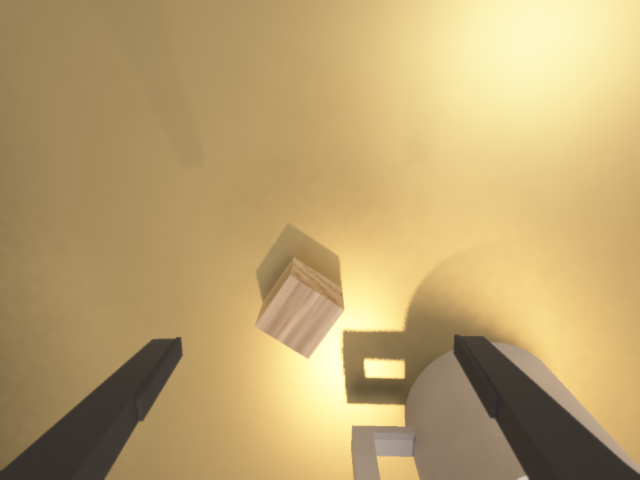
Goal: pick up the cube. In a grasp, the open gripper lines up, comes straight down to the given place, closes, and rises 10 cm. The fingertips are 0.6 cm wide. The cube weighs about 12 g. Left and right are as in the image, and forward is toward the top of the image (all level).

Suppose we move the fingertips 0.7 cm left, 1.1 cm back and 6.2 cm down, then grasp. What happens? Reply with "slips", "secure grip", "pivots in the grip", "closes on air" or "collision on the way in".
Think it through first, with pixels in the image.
Open fingertips: (209, 305) and (397, 303)
Their height above the table: 1.7 cm
Way in: clear.
The fingers overlap it by 1.0 cm from their tips.
Width at the pads: 3.5 cm
Once gripped, the pads press on it about 10° from head-on.
Weight: about 12 g
Center of mass: (300, 306), 0.3 cm horizontally from the middle of where it's gripped
The pads can hold that.
Answer: secure grip

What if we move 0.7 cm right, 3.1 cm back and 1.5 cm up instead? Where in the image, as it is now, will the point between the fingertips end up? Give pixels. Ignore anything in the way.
(341, 467)

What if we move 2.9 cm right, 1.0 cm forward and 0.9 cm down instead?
(410, 302)

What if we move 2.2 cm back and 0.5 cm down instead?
(317, 401)

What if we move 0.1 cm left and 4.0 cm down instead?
(317, 297)

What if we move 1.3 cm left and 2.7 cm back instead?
(274, 425)

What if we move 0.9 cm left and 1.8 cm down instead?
(292, 321)
